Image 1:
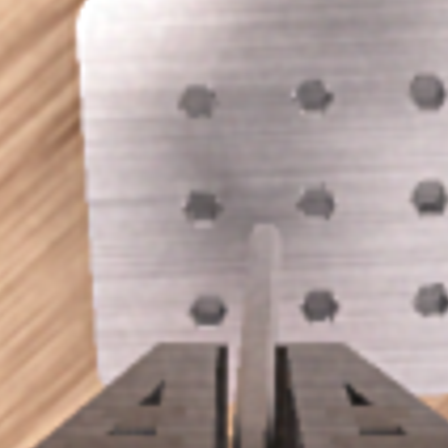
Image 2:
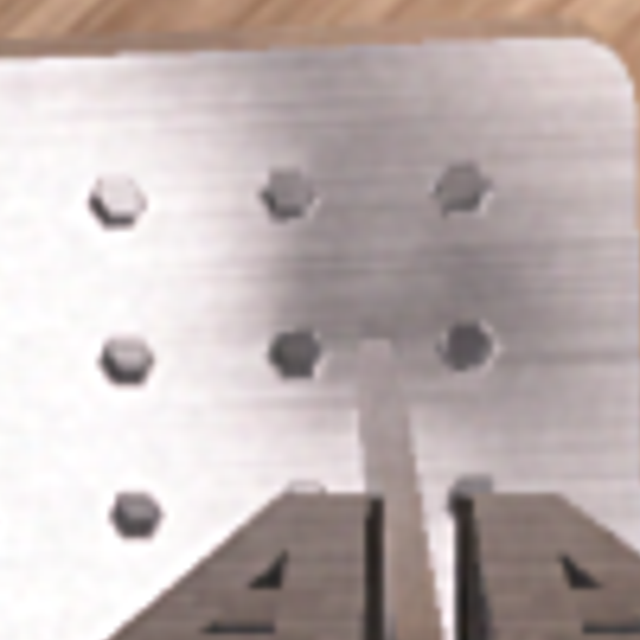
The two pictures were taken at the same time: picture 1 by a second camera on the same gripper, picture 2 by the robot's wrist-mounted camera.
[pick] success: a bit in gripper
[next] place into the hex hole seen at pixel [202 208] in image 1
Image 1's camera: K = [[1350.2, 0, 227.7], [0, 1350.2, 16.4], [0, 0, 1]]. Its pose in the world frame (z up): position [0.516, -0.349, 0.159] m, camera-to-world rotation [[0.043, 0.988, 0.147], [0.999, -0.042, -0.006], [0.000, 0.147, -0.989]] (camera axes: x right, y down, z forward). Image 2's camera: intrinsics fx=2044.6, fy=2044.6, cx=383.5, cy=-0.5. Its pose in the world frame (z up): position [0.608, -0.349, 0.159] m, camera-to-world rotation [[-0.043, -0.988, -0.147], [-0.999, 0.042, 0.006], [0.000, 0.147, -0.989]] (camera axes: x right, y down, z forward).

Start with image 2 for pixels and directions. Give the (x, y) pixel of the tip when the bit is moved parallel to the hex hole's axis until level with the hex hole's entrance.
(375, 331)

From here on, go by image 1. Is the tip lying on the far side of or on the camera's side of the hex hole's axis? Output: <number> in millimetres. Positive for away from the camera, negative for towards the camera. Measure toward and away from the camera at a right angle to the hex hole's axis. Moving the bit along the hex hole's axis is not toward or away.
1.4

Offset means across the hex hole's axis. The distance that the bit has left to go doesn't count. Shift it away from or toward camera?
Toward

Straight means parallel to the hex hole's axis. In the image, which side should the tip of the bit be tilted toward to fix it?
Left

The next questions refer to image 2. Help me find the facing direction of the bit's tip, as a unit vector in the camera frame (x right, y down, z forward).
[-0.05, -0.14, 0.99]

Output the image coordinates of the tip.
(375, 357)

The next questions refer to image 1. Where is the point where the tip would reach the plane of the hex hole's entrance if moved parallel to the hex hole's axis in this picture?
(264, 219)

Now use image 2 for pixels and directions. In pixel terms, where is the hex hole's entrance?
(468, 348)

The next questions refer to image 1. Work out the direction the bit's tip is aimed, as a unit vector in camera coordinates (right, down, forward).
[0.05, -0.15, 0.99]

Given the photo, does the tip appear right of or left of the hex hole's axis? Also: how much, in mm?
7.0 mm right

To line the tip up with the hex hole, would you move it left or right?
Left

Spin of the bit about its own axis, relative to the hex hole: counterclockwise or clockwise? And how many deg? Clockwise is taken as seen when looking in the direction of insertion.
Can't tell exactly from this view: probably between 23° clockwise and 11° counterclockwise. I'd look again from closer, or from another side.

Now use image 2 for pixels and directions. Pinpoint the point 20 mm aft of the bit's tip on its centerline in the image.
(388, 458)

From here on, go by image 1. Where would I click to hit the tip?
(265, 235)

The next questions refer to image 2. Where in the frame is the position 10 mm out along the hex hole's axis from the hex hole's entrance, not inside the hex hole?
(474, 393)

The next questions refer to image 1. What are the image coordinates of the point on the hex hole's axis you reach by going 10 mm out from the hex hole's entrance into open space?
(200, 235)

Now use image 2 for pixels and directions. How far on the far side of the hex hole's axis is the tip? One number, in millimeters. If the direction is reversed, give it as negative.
-1.7
